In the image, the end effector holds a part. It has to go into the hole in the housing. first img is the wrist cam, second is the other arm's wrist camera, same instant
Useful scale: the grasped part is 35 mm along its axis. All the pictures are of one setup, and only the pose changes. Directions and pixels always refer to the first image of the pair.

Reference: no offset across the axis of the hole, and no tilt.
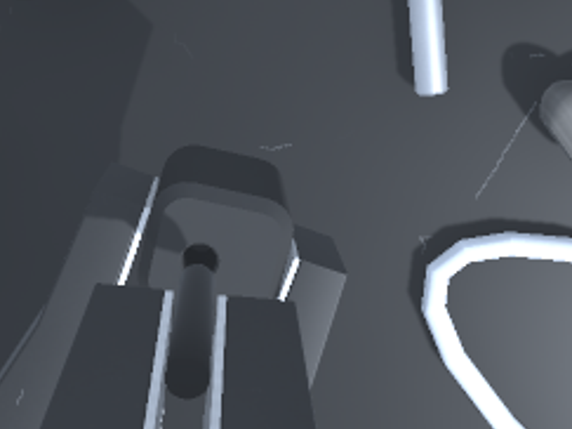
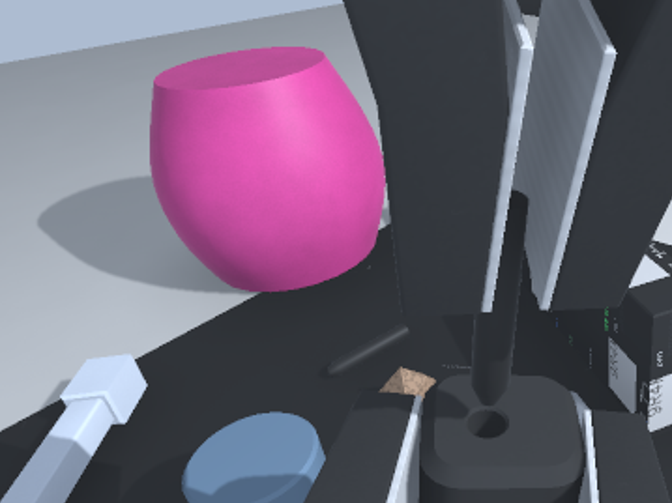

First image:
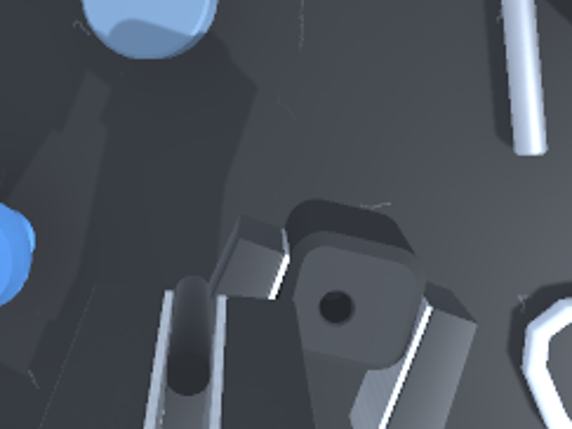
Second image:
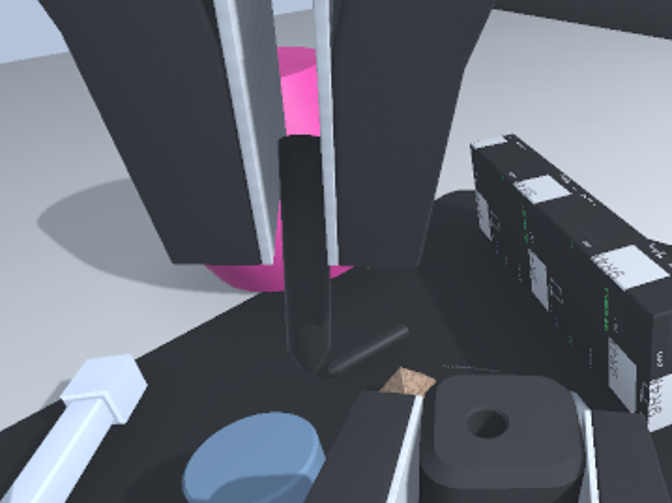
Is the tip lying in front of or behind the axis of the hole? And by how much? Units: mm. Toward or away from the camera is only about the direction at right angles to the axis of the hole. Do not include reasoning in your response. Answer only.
In front, 8 mm
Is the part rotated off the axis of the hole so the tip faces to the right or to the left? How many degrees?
Left, 4°
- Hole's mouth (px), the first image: (335, 307)
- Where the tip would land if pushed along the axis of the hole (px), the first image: (198, 267)

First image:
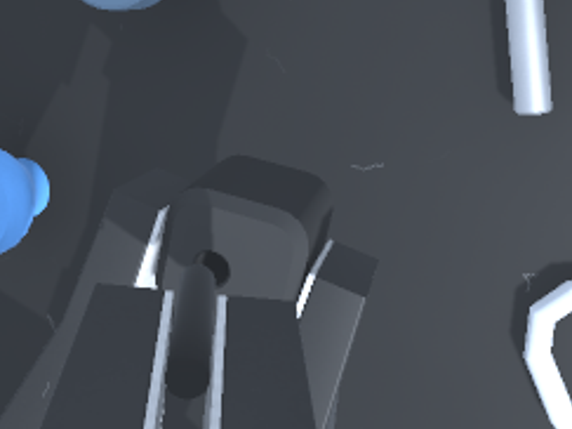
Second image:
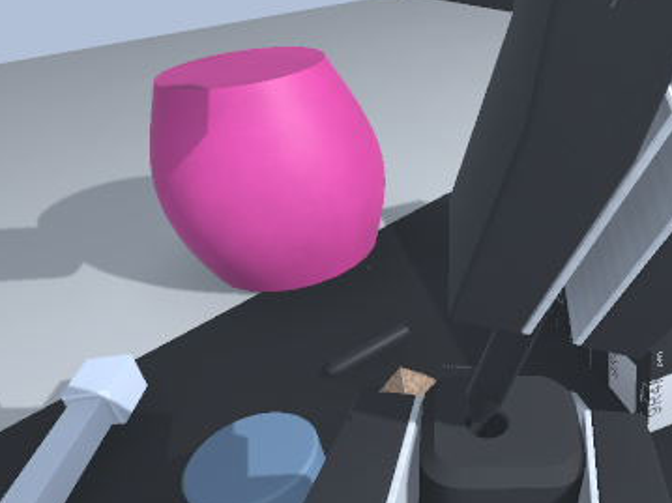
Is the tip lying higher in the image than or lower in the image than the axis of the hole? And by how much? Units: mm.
0 mm
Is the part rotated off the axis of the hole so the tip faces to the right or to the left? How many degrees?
Left, 16°
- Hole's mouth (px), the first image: (210, 269)
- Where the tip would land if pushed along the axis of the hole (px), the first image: (201, 268)

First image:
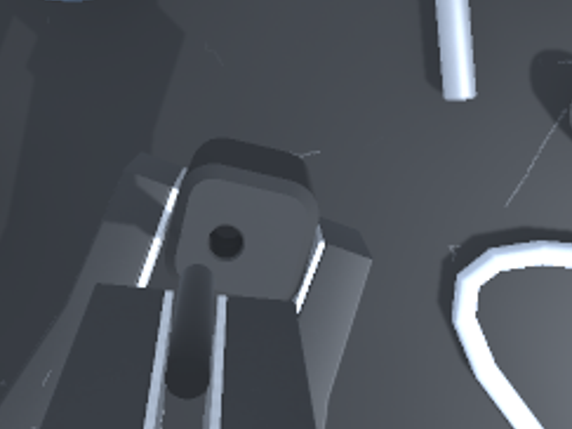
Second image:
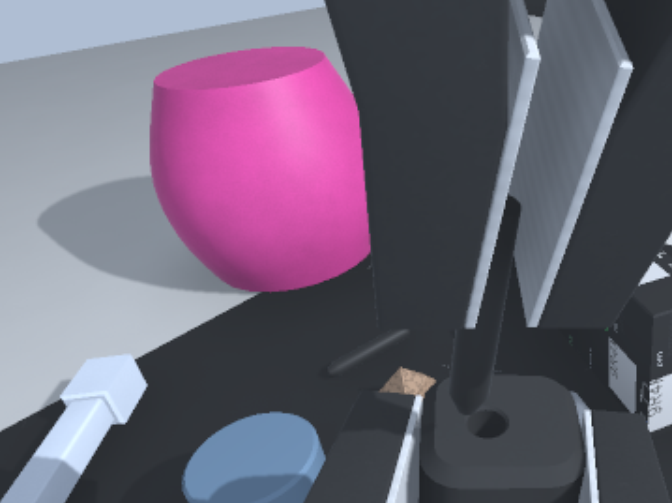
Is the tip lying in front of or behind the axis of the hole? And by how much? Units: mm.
Behind, 4 mm
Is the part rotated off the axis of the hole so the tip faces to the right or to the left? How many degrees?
Left, 3°
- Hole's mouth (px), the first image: (225, 242)
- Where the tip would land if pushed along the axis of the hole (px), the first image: (201, 258)
